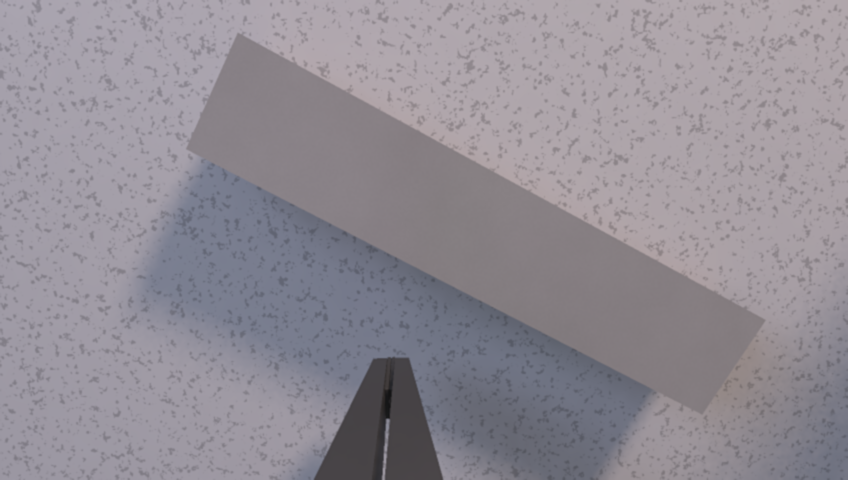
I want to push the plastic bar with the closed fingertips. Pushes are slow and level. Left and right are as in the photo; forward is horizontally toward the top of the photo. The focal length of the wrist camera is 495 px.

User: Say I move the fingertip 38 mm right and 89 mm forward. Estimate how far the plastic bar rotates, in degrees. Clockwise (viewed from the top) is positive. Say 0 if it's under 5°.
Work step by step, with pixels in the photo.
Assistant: The push goes from (392, 370) to (510, 106).
In the photo, it goes mostly up.
The center of mass is at (481, 230). Projected to the push's height, it's at (484, 234).
The push's line passes left of the center of mass.
Pushing up, left of the center of mass, turns it clockwise.
Answer: 35
